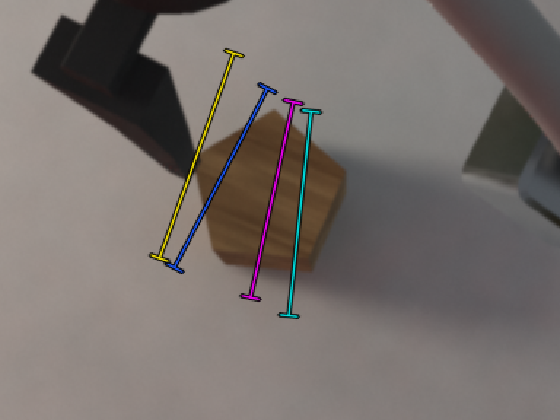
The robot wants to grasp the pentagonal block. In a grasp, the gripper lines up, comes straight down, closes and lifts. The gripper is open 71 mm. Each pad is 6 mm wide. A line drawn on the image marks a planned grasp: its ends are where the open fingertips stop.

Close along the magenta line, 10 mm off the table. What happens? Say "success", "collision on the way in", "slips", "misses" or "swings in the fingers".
success
